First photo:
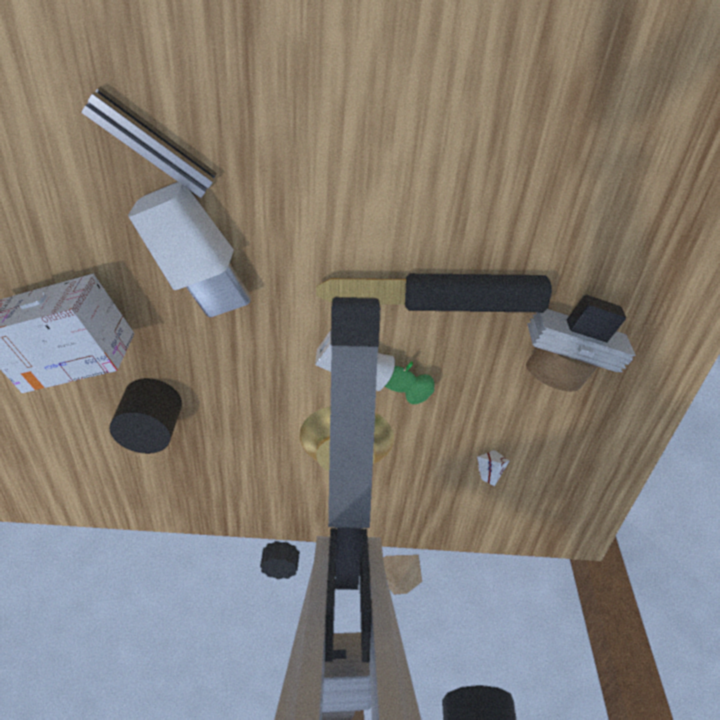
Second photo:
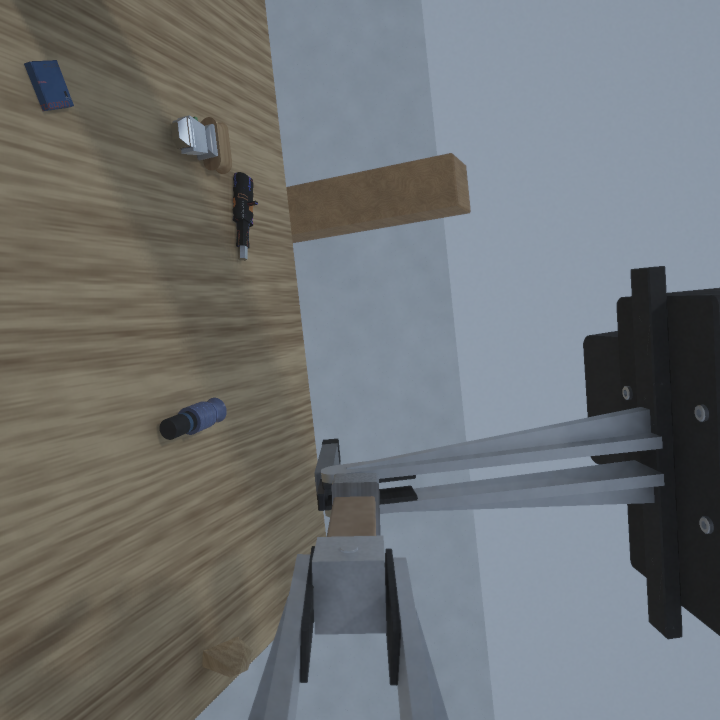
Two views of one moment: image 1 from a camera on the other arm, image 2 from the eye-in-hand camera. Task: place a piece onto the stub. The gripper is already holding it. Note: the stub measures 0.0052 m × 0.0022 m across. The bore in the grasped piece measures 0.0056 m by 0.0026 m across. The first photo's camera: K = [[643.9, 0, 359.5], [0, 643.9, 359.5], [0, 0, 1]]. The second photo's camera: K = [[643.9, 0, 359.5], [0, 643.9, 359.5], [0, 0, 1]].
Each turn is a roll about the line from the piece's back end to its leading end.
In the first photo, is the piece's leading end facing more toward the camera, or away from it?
toward
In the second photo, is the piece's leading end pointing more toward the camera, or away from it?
away
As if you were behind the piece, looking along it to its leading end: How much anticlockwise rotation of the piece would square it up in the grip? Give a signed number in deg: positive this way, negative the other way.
-4
